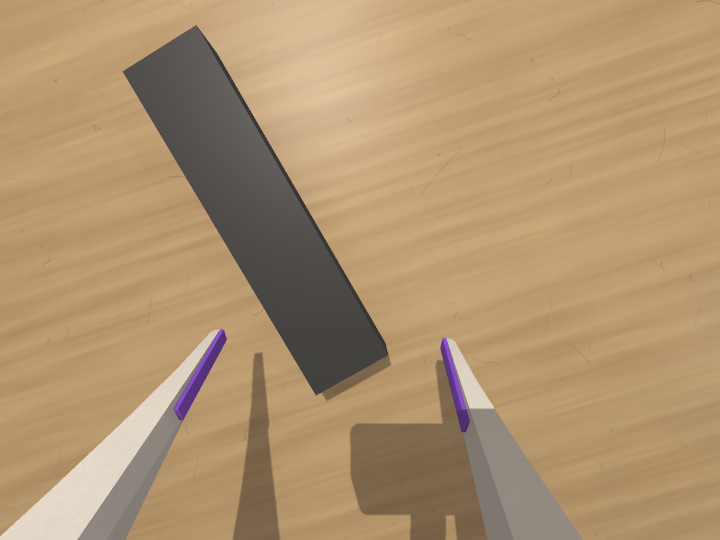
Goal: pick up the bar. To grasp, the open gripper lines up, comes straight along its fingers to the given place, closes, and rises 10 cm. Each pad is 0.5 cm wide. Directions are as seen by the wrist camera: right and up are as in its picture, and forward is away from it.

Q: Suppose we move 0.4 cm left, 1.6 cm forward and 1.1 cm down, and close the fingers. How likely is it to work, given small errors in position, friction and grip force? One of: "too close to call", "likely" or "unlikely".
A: too close to call

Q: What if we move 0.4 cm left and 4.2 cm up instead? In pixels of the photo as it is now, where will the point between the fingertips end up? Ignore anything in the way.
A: [322, 219]
